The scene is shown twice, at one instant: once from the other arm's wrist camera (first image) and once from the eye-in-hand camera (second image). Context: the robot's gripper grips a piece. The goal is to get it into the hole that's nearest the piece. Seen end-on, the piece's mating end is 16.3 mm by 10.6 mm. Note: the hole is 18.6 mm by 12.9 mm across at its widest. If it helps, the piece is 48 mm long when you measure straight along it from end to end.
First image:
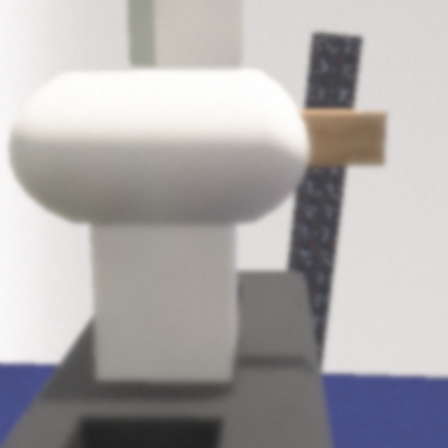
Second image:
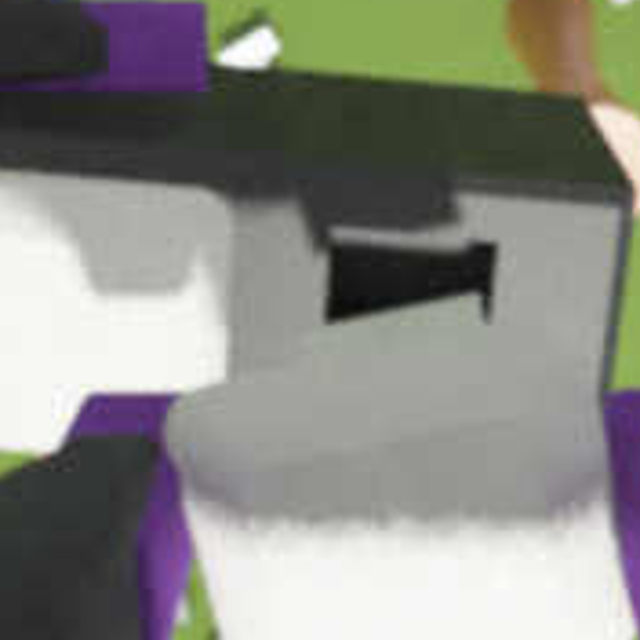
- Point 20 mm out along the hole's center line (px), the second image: (410, 343)
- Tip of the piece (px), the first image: (183, 66)
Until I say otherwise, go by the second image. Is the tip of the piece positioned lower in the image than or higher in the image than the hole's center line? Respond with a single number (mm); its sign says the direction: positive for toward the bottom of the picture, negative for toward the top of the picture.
-1
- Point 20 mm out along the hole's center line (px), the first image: (189, 137)
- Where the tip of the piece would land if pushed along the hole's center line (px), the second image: (405, 286)
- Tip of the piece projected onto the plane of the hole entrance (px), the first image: (187, 297)
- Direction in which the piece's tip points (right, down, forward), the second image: [-0.02, -0.38, 0.92]
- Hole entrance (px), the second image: (409, 291)
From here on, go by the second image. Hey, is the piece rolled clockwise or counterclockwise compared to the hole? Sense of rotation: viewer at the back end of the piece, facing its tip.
Counterclockwise
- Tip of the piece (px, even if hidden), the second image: (405, 361)
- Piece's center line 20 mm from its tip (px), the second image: (406, 430)
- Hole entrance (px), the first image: (192, 296)
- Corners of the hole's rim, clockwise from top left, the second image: (329, 226), (499, 241), (487, 354), (321, 341)
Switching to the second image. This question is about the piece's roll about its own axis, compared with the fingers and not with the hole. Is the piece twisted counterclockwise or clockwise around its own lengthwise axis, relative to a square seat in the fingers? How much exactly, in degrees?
12.4 deg counterclockwise
